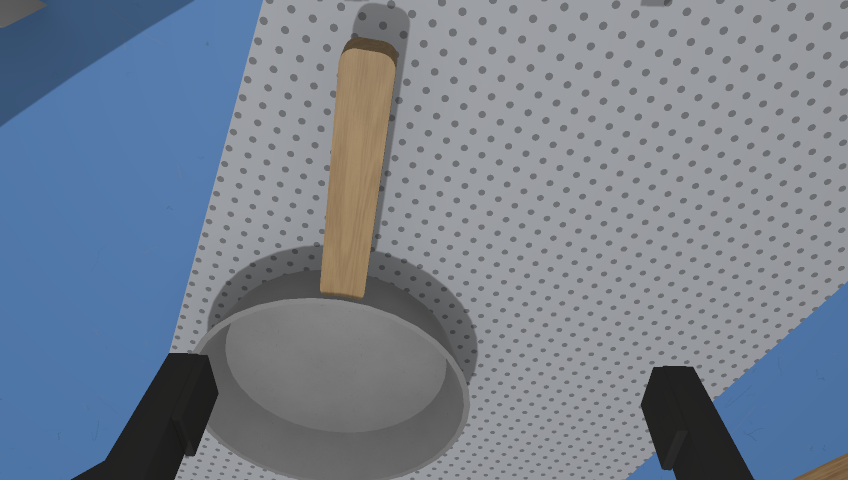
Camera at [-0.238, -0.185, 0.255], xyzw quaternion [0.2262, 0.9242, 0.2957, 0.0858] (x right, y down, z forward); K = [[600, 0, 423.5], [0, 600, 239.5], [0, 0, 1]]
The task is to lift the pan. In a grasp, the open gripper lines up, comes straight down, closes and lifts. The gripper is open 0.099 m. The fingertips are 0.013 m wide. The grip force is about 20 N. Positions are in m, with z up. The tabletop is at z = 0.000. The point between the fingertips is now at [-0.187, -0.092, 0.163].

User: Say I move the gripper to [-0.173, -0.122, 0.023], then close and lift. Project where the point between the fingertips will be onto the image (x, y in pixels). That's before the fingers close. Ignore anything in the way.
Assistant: [367, 74]

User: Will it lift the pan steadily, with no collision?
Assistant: No.

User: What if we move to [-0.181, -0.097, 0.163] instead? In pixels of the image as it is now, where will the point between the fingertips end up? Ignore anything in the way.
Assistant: [393, 372]

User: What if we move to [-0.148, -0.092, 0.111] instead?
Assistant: [321, 291]

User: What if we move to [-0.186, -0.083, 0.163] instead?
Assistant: [441, 403]

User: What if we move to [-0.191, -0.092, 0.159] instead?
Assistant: [442, 363]

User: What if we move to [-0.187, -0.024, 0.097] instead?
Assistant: [515, 352]

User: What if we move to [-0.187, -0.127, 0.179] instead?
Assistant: [335, 328]

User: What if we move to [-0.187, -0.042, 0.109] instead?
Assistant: [499, 347]

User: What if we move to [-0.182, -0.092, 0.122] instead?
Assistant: [414, 275]
